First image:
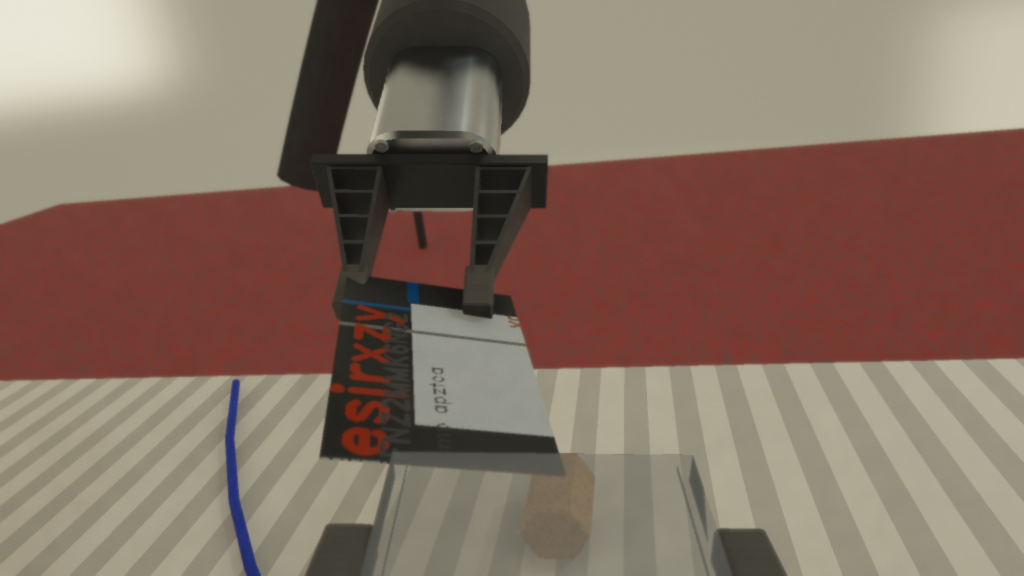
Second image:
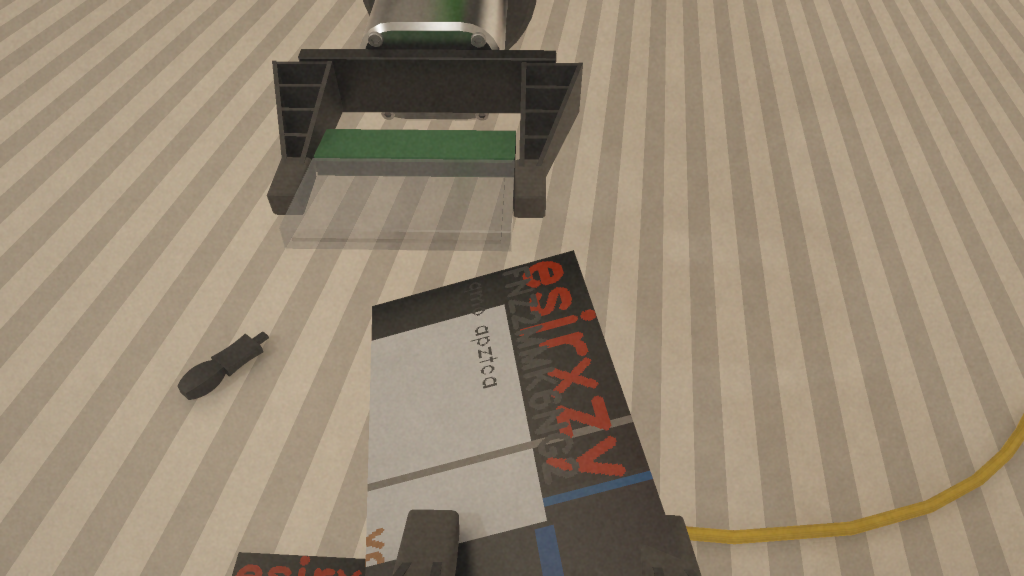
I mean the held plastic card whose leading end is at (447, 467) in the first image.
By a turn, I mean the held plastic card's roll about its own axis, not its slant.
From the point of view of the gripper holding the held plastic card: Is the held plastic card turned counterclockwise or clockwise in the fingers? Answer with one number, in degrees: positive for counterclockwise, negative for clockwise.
13.3
